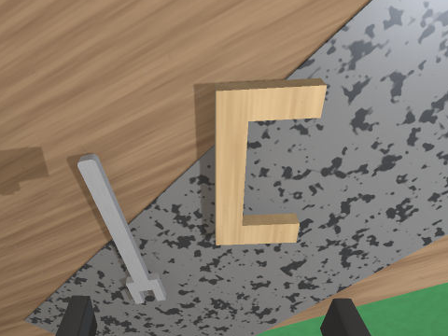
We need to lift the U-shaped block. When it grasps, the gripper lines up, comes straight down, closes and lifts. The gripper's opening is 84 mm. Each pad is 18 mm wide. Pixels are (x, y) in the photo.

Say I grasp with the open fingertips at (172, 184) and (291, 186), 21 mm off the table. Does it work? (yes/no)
no
